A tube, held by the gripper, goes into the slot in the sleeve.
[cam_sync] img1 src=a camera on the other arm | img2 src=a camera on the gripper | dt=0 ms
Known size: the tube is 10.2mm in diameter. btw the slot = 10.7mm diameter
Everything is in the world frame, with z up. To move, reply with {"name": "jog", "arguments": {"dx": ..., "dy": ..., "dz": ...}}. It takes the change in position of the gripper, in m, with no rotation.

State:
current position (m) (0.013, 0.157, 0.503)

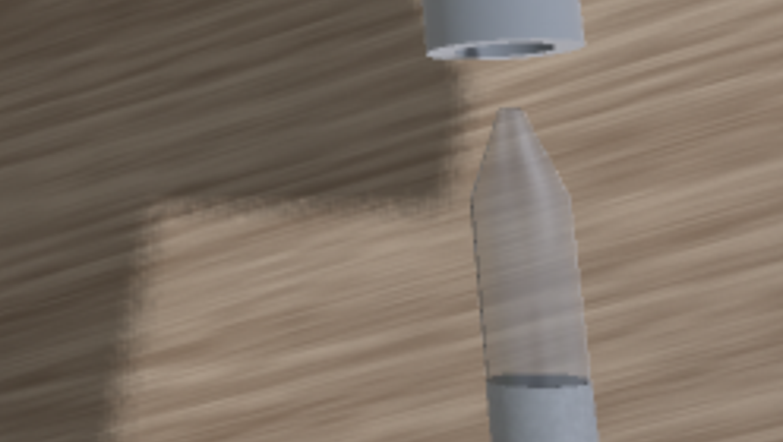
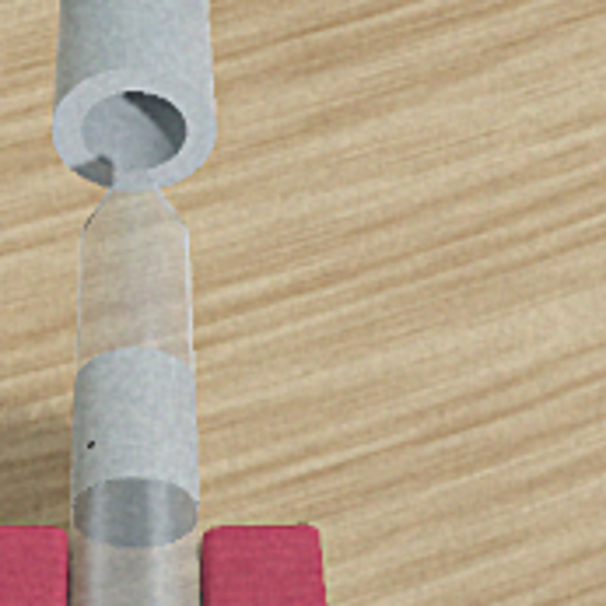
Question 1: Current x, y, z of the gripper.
(0.013, 0.157, 0.503)
